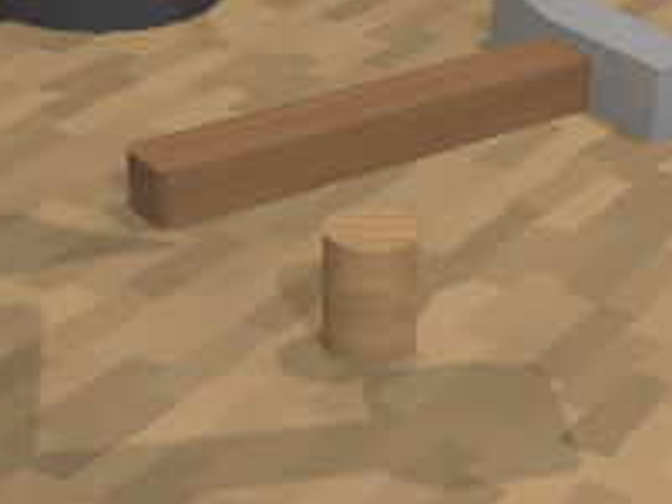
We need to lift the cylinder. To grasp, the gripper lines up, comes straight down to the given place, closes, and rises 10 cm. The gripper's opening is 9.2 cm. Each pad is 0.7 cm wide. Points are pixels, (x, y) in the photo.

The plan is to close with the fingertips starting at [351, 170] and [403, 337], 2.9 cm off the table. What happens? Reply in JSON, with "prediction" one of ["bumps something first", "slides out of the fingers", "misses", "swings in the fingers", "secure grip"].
{"prediction": "secure grip"}
